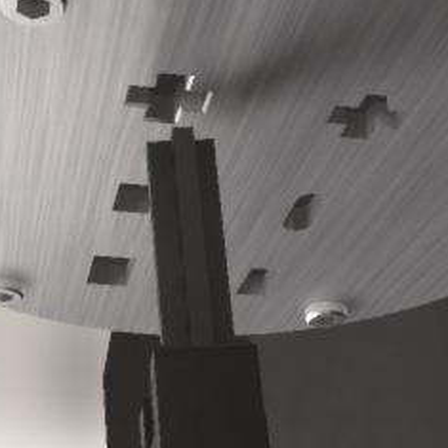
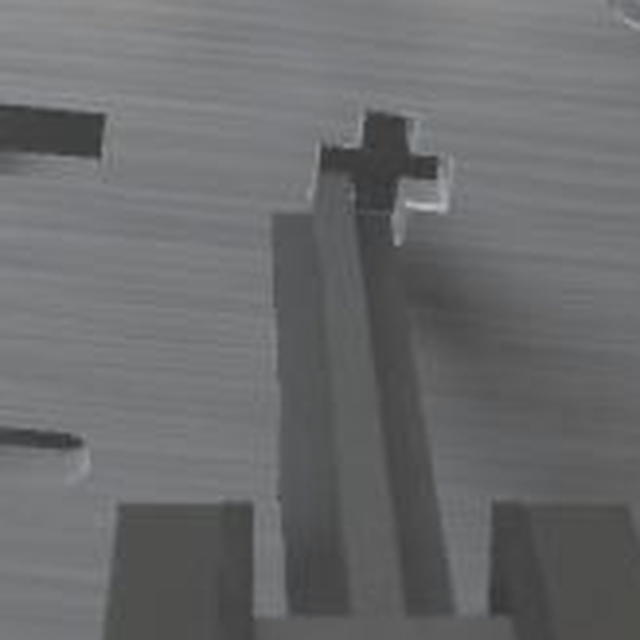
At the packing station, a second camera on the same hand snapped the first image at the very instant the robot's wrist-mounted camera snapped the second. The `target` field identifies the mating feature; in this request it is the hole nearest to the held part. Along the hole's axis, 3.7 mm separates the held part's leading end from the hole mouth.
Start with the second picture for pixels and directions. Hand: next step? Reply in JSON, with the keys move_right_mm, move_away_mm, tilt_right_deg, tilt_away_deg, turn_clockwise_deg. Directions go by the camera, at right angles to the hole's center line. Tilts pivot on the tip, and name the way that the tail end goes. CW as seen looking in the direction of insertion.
{"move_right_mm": 4.0, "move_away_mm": -1.1, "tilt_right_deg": 1, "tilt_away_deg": -4, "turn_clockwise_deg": 6}
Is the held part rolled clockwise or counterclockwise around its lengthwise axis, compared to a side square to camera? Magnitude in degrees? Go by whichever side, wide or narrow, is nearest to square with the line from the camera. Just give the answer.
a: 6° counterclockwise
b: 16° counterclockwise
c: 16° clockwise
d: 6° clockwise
d
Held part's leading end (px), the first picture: [179, 145]
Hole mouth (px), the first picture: [167, 99]
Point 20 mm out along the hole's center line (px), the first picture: [167, 255]
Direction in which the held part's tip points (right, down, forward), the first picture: [-0.05, -0.94, 0.32]
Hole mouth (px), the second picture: [382, 177]
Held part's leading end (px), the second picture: [330, 229]
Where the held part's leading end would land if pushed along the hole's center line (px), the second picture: [327, 201]
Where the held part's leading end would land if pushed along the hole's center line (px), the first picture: [179, 118]
